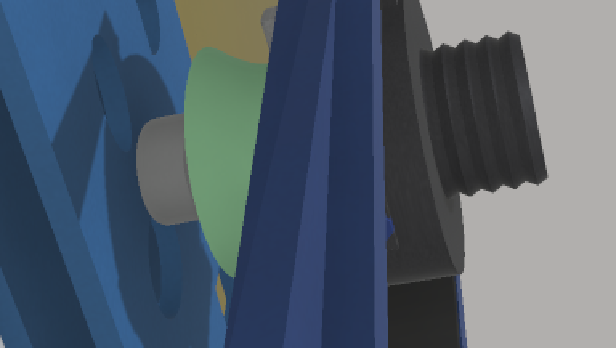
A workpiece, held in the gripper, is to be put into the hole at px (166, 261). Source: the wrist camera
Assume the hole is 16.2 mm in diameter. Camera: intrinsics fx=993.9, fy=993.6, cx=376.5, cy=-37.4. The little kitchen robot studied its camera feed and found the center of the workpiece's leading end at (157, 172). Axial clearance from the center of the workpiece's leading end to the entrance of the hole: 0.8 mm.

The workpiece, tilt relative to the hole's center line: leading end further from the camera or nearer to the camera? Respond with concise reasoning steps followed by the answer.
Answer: If it were straight, the workpiece would be seen about 74° from end-on
It's seen about 68° from end-on
Its tail end leans 74 - 68 = 6° nearer to the camera, so its leading end points further from the camera
=> Further
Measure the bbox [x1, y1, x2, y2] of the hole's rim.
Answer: [148, 205, 182, 319]
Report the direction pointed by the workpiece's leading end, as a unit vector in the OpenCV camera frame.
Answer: [-0.97, 0.19, 0.13]
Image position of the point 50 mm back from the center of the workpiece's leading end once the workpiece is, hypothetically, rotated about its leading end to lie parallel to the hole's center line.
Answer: (493, 114)
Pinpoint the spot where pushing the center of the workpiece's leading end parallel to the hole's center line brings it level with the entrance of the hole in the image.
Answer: (152, 173)
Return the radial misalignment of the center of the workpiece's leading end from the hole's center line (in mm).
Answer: 12.9 mm
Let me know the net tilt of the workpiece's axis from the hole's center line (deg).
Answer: 5°
